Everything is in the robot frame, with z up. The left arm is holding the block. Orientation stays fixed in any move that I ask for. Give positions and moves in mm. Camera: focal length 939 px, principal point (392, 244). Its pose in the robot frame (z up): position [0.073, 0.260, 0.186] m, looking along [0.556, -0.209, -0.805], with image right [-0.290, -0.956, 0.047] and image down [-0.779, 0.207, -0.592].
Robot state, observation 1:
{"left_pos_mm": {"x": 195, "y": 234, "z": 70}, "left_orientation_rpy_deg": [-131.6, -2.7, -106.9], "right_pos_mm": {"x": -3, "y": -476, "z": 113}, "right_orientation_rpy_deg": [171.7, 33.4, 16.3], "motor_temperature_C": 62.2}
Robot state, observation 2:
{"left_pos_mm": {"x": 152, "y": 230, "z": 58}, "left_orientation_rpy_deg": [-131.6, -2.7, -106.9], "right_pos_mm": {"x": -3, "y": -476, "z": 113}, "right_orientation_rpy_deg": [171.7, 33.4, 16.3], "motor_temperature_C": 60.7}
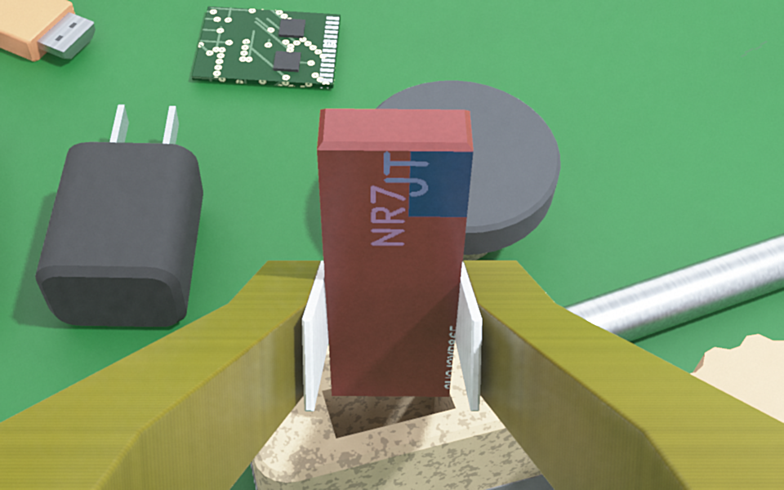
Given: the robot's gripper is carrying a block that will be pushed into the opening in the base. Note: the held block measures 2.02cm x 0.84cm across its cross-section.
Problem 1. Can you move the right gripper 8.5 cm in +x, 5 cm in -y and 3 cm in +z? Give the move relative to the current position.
{"x": 85, "y": -50, "z": 30}

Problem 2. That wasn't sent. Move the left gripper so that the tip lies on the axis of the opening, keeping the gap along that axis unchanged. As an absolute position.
{"x": 153, "y": 230, "z": 58}

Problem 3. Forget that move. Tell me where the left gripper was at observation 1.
{"x": 195, "y": 234, "z": 70}
